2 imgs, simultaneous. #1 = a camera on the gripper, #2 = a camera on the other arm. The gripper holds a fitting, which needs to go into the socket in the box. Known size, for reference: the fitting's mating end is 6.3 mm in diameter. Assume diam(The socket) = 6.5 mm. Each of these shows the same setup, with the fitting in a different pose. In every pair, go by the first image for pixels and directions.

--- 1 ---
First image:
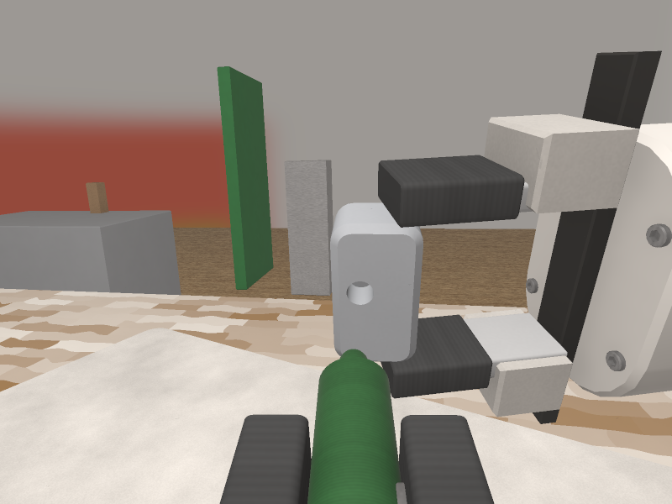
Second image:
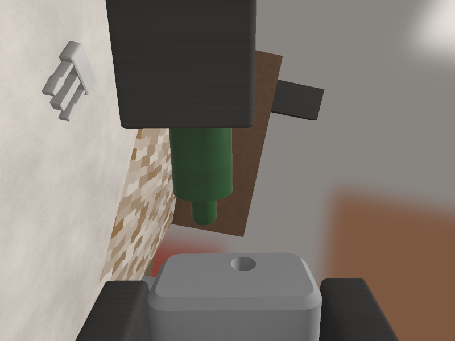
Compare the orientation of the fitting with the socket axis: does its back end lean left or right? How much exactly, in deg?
2.8 degrees right
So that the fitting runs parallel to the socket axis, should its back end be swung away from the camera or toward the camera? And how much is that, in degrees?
0.7 degrees away
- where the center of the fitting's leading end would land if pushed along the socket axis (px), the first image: (355, 326)
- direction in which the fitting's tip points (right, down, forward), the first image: [0.03, -0.42, 0.91]

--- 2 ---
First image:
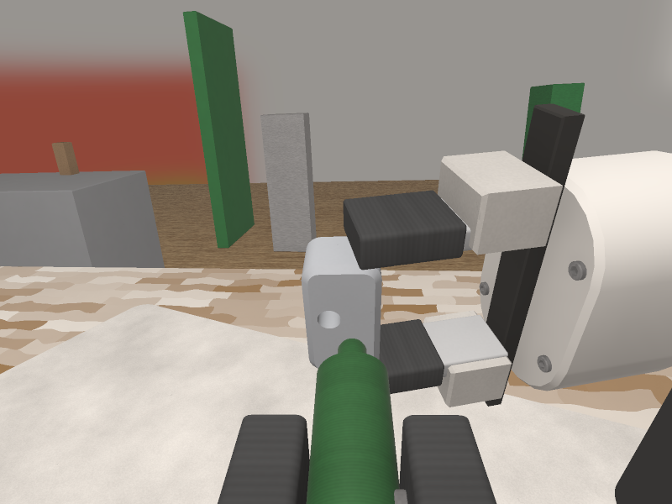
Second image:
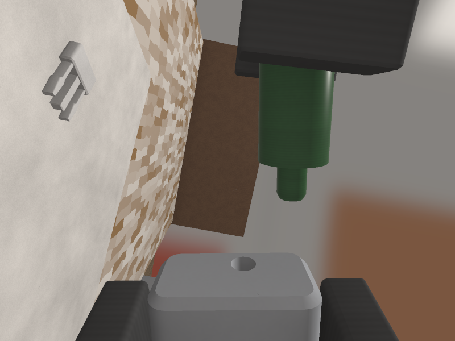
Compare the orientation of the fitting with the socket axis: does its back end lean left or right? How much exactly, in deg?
0.0 degrees
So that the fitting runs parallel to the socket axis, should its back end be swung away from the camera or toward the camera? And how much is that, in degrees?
0.0 degrees
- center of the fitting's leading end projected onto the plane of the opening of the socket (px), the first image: (351, 290)
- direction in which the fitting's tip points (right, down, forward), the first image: [0.03, -0.54, 0.84]

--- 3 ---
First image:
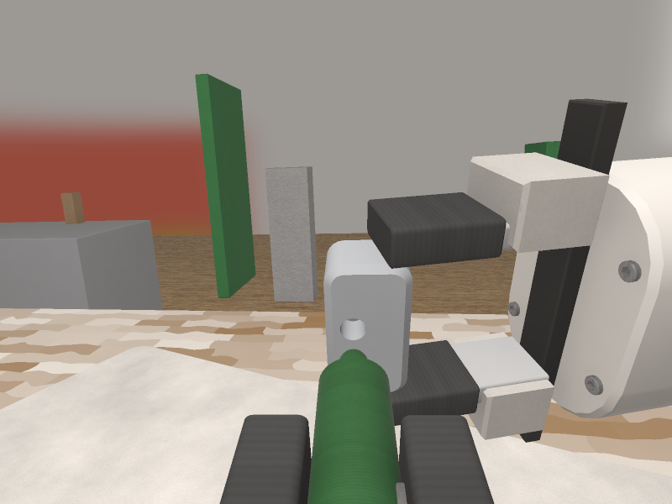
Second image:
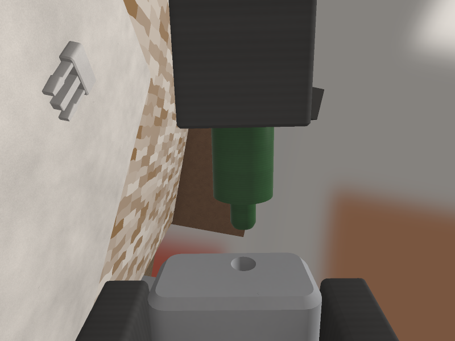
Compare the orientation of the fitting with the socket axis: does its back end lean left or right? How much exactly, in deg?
0.0 degrees
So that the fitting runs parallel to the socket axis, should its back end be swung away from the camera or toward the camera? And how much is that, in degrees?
0.0 degrees
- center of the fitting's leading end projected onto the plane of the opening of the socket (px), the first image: (353, 329)
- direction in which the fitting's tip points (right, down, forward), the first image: [0.03, -0.42, 0.91]

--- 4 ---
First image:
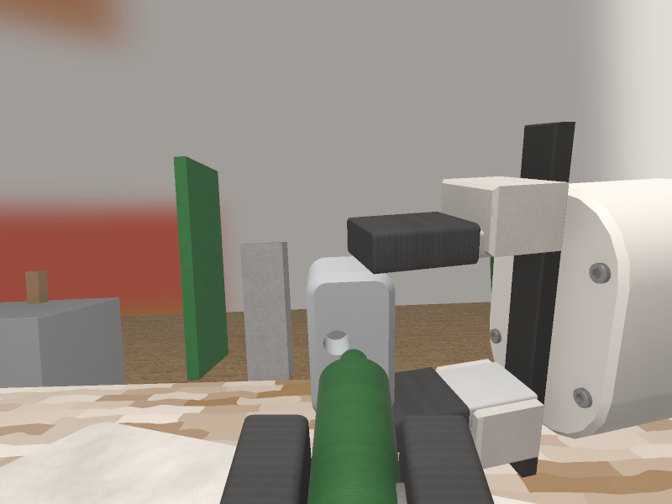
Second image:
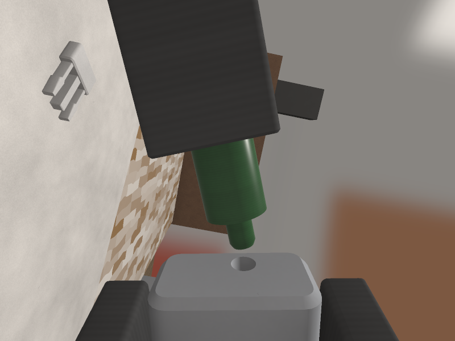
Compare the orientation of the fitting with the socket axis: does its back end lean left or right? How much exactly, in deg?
4.9 degrees left
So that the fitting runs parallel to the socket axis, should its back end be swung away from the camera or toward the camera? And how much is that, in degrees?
10.4 degrees toward
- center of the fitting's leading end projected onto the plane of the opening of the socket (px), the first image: (351, 342)
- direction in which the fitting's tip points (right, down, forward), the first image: [0.03, -0.42, 0.91]
